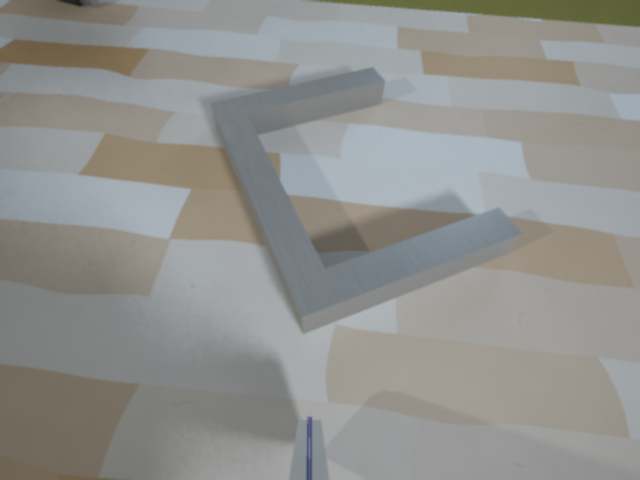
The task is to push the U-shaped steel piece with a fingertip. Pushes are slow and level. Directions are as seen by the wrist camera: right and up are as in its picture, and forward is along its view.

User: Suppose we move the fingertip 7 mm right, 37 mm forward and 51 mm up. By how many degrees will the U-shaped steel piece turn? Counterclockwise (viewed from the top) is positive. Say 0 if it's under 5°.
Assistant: 0
